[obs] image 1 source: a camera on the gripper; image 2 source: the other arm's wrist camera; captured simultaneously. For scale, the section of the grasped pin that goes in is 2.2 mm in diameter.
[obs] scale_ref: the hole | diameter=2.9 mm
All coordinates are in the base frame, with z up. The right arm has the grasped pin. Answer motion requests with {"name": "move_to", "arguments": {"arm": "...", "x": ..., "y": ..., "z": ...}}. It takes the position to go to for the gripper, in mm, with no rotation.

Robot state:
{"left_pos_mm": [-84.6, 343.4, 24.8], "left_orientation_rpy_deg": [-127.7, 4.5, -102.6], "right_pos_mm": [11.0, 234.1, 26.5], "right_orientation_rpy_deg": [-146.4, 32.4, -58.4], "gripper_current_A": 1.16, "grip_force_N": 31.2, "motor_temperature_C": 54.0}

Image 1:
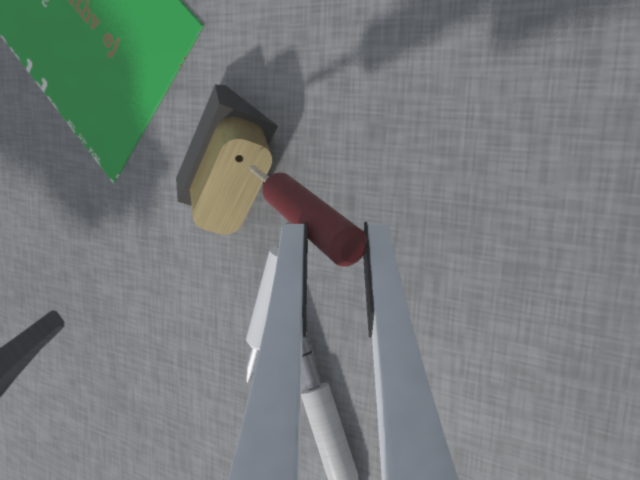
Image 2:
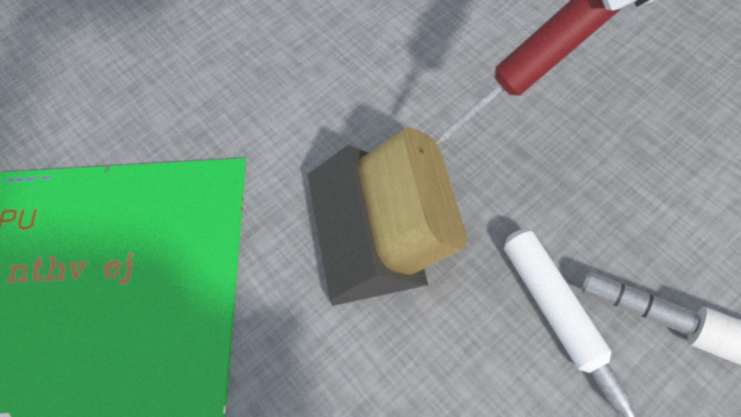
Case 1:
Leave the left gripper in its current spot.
{"name": "move_to", "arguments": {"arm": "left", "x": -84.6, "y": 343.4, "z": 24.8}}
